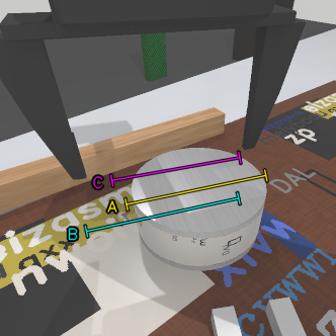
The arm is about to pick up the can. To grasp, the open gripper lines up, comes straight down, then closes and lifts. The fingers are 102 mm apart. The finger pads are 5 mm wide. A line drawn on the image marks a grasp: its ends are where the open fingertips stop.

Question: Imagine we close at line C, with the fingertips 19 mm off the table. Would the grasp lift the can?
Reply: No
